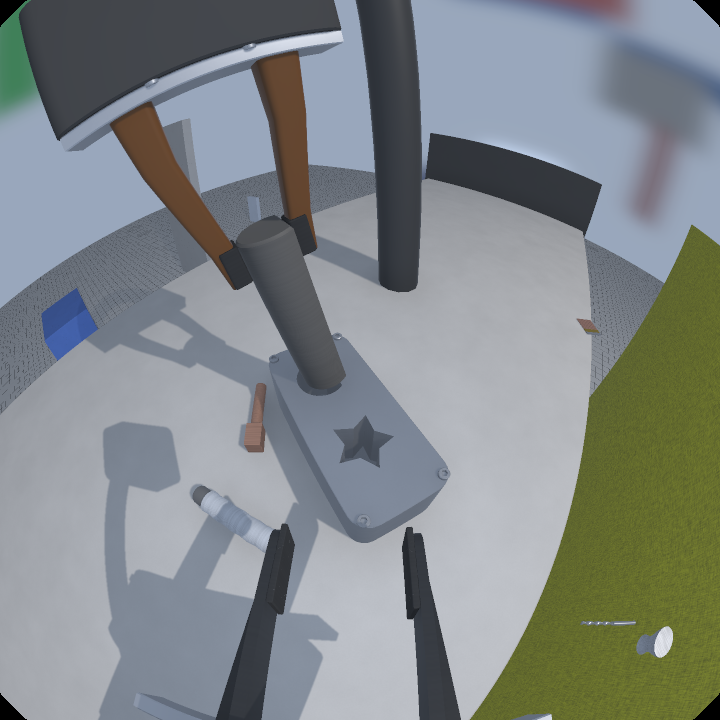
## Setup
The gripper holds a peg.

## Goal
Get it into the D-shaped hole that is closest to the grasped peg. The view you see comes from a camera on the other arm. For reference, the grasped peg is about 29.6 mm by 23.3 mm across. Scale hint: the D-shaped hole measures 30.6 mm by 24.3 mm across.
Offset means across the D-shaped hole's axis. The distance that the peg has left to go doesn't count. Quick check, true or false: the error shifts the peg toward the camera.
False
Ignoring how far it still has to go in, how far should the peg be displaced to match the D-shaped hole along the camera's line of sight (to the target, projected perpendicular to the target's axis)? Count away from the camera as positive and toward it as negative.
-2 mm
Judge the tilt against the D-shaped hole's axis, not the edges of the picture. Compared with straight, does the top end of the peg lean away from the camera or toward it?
toward
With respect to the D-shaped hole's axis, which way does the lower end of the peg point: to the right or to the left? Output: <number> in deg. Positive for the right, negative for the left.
13
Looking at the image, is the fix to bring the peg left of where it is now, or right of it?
The fix is to bring it left.
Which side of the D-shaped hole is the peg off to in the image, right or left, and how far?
Right, 4 mm
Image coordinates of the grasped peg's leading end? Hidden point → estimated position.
(326, 371)
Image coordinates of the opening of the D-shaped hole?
(320, 376)
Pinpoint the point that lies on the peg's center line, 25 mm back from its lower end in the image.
(314, 344)
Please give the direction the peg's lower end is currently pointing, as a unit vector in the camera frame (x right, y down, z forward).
[0.19, 0.63, 0.75]
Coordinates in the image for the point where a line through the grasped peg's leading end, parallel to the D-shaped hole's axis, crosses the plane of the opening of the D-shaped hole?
(326, 374)
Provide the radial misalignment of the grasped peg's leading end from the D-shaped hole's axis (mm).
4
